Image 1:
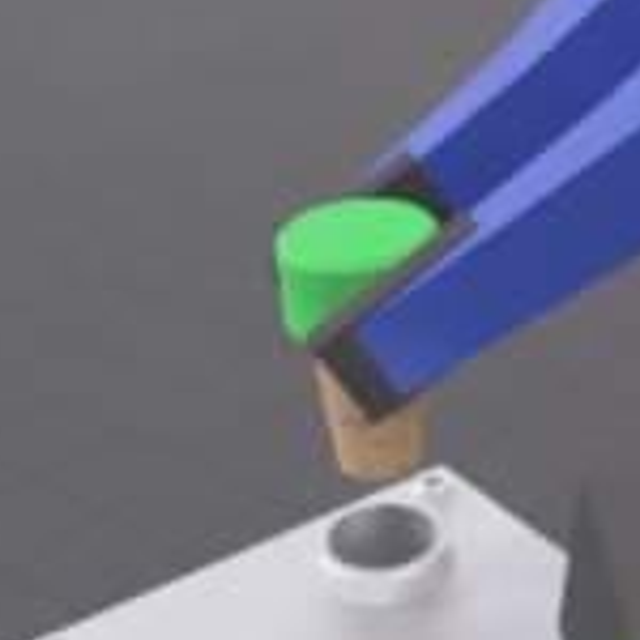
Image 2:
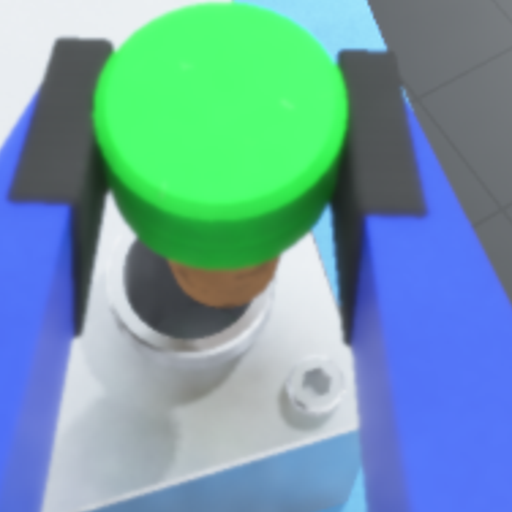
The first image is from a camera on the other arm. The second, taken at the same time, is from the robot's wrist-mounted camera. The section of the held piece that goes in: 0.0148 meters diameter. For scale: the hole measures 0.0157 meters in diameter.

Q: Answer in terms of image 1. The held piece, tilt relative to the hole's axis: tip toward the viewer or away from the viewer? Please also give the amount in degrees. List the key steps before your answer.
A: Tip at (380, 457)
30 mm back along its center line: (359, 259)
If it were straight, that would be at (358, 259)
The difference has a component of 0.1 px toward the viewer
At about 3.28 px/mm, that's 0.1 / 3.28 = 0.0 mm
Its tail end leans asin(0.0 / 30) = 0° that way
Answer: 0°

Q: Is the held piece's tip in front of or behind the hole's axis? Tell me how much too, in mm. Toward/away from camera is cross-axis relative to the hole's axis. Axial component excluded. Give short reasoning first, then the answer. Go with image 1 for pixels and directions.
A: Image 1: tip at (380, 457), hole at (381, 535)
Image 2: tip at (225, 255), hole at (191, 272)
Let g be the gap along the axis, d the offset away from image 1's camera, and s the offset to the right in image 1
s ≈ 1.0 mm
In image 1 it looks 10.7 mm out along the axis: 0.82 g + 0.57 d = 10.7
In image 2 it looks 3.8 mm across the axis (right is positive): 0.94 d - 0.34 s = 3.8
Solving: g = 10.0 mm, d = 4.4 mm
Answer: behind, 4.4 mm

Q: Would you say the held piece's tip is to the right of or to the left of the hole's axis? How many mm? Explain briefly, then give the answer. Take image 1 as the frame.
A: Tip at (380, 457), hole at (381, 535)
Gap along the axis ≈ 10.0 mm
Pushed straight in, it lands at (387, 517)
Its miss has a component of 7.5 px to the right
Scale that way ≈ 7.15 px/mm
Offset = 7.5 / 7.15 = 1.0 mm
Answer: right, 1.0 mm
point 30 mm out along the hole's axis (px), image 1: (360, 345)
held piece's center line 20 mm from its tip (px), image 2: (222, 173)
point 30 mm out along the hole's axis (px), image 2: (180, 153)
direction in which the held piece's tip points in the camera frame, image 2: [-0.02, 0.55, 0.84]
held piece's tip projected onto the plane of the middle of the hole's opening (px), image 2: (226, 289)

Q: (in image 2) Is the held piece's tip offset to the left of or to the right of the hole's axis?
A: right

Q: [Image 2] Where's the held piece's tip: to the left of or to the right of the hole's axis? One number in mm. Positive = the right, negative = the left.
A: 3.8
